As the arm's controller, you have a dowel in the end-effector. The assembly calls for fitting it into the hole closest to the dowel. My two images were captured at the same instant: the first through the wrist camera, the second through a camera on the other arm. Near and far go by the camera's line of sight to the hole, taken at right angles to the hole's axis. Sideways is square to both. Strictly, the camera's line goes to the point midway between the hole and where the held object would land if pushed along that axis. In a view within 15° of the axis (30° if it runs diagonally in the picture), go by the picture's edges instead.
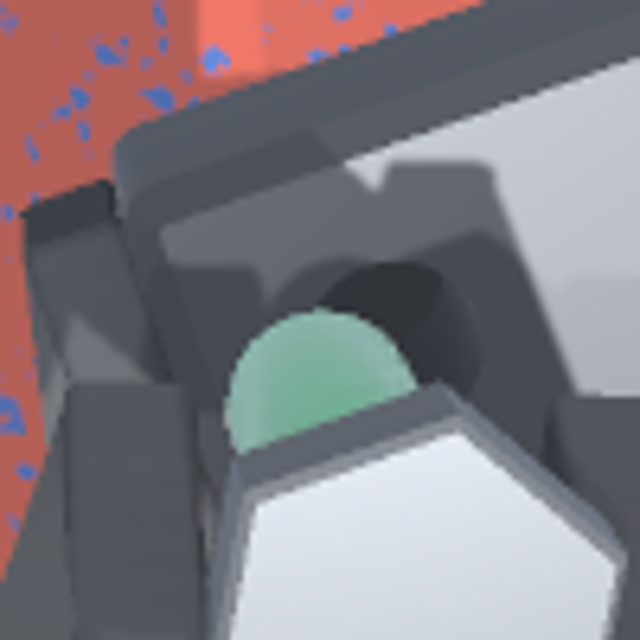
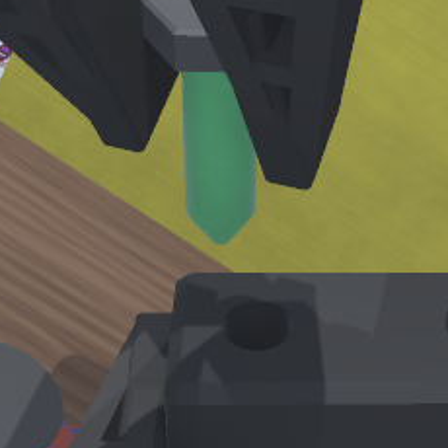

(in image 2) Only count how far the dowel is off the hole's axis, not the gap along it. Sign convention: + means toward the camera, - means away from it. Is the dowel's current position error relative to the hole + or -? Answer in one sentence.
The error is -.

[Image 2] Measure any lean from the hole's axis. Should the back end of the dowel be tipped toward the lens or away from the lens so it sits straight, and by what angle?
Away from the lens, 2°

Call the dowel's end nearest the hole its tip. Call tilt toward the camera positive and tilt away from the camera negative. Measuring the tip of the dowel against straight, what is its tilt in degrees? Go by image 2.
-2°

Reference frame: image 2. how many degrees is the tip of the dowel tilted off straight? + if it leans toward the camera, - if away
-2°

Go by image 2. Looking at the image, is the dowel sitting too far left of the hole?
Yes
